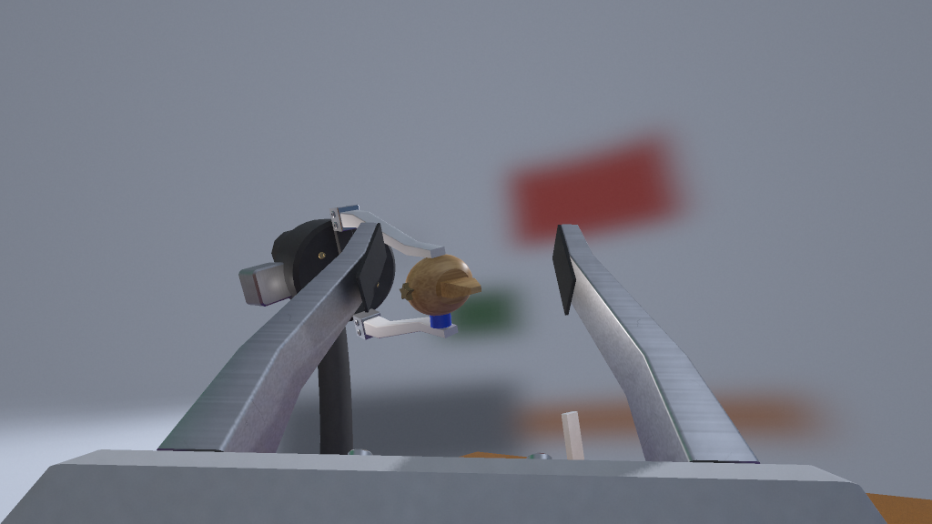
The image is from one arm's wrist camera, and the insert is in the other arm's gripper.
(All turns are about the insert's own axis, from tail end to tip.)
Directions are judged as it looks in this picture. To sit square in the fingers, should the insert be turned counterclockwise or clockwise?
counterclockwise

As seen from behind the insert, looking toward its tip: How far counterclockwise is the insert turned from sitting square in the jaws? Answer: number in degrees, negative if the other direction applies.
6.3

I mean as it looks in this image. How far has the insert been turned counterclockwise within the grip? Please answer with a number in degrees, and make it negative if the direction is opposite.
-6.3

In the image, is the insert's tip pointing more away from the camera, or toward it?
toward
